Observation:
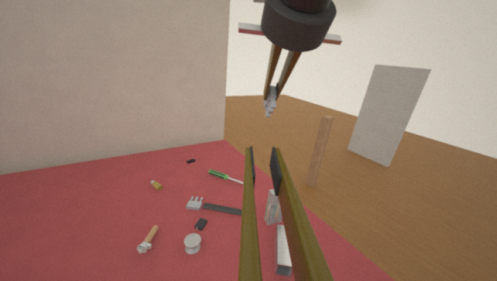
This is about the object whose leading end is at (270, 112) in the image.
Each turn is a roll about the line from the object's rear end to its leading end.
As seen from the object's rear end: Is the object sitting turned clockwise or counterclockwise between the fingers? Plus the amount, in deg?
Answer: 8° counterclockwise
